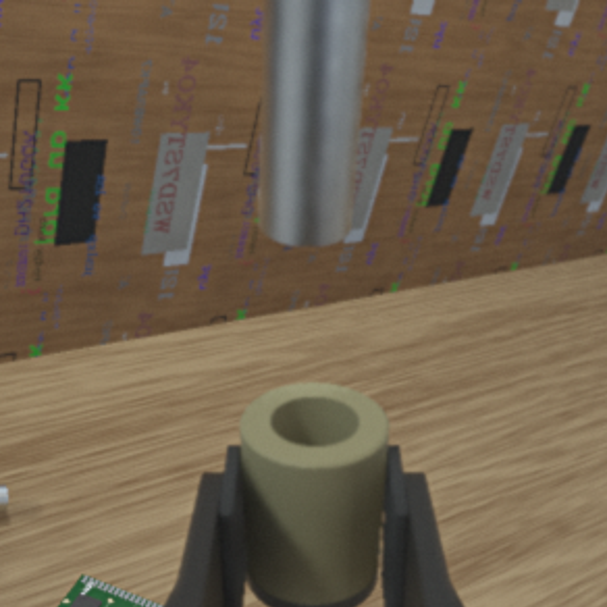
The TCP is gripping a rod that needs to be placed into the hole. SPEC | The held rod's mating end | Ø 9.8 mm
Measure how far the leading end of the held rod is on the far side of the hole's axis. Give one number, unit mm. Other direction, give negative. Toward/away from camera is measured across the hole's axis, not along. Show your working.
Tip at [304, 224], hole at [314, 420]
Gap along the axis ≈ 26.2 mm
Pushed straight in, it lands at [302, 428]
Its miss has a component of 7.2 px nearer to the camera
Scale that way ≈ 4.6 px/mm
Offset = 7.2 / 4.6 = 1.6 mm
=> -1.6
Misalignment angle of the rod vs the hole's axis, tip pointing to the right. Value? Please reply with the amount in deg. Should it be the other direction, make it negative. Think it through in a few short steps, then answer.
Tip at [304, 224]
10 mm back along its center line: [309, 131]
If it were straight, that would be at [305, 129]
The difference has a component of 3.9 px to the right
At about 9.99 px/mm, that's 3.9 / 9.99 = 0.4 mm
Its tail end leans asin(0.4 / 10) = 2° that way, so its tip points to the left
=> -2
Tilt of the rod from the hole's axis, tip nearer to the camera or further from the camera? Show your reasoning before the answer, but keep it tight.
If it were straight, the rod would be seen about 67° from end-on
It's seen about 63° from end-on
Its tail end leans 67 - 63 = 4° nearer to the camera, so its tip points further from the camera
=> further
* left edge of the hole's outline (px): [270, 420]
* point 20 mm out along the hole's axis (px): [317, 271]
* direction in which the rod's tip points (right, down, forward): [-0.06, 0.75, 0.66]
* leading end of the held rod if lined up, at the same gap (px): [318, 218]
